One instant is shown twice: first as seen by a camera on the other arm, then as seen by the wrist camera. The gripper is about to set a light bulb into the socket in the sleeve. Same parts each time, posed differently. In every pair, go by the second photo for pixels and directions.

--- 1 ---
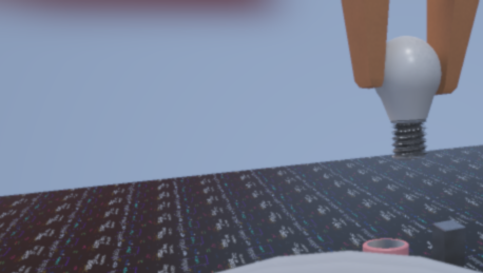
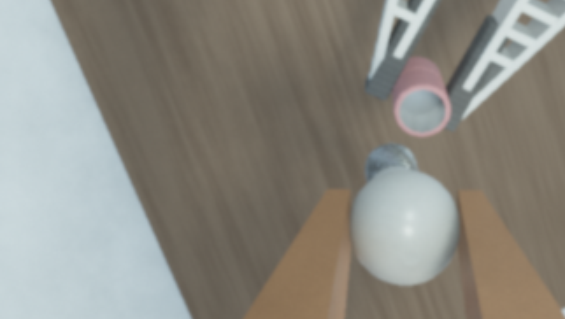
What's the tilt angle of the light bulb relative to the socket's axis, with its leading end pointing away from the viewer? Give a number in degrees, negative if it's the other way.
0
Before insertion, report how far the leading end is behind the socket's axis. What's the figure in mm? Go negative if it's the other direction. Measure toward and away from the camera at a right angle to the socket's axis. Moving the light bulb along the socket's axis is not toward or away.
0
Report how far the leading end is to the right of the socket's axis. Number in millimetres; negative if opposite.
-10
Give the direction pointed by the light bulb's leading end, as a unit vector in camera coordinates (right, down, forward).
[-0.05, -0.29, 0.96]
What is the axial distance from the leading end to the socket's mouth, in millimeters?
27 mm

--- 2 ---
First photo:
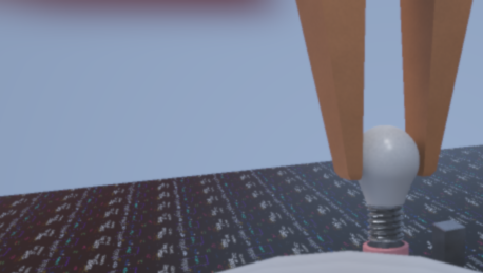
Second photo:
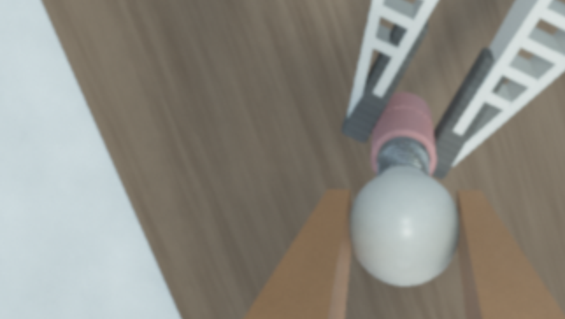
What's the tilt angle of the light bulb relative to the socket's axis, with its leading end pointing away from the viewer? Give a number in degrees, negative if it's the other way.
0
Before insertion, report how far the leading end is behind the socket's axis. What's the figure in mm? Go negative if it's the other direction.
0
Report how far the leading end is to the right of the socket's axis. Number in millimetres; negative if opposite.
0
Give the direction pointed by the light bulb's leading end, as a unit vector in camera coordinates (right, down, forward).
[0.06, -0.31, 0.95]
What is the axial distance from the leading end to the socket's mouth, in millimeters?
1 mm

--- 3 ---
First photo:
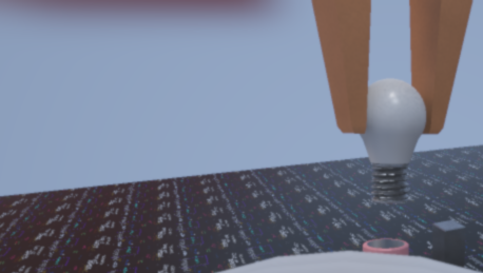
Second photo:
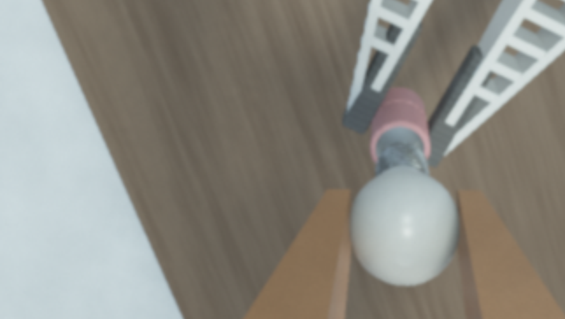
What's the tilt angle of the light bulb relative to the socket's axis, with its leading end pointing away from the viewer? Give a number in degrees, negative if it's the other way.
1
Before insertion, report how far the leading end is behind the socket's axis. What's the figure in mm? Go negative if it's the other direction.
-4
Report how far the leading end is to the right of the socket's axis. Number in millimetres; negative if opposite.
0
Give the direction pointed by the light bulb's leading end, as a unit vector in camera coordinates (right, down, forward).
[0.05, -0.30, 0.95]
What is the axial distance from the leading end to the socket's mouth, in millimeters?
15 mm

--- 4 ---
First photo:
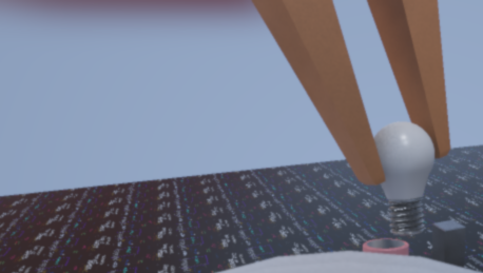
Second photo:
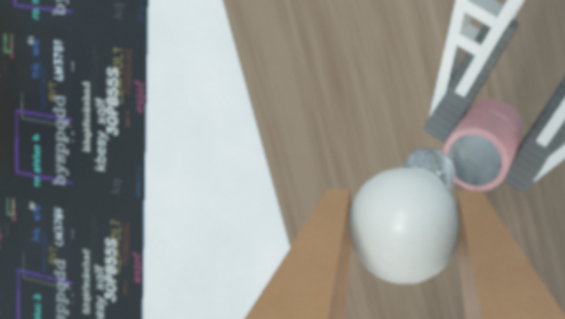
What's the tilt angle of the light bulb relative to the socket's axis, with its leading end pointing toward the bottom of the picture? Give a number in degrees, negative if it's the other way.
-1
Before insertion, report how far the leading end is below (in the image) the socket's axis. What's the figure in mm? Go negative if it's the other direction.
3
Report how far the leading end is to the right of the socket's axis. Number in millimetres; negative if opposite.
-9
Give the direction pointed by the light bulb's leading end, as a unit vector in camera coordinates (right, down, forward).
[0.30, -0.24, 0.92]
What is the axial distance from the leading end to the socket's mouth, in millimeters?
3 mm

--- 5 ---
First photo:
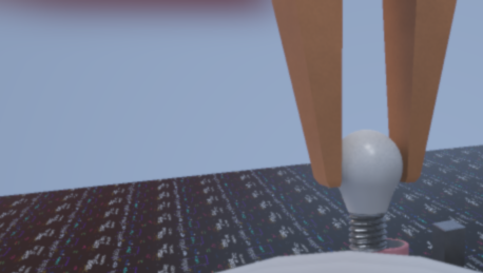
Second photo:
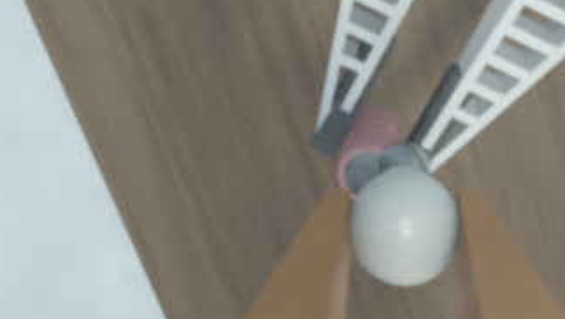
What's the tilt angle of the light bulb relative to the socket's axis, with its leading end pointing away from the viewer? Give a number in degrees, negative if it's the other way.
1
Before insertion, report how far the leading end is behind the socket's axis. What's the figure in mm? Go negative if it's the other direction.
-4
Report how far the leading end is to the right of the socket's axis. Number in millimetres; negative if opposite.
8
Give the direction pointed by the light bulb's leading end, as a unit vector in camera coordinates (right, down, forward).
[0.06, -0.30, 0.95]
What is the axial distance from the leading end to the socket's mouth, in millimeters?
0 mm
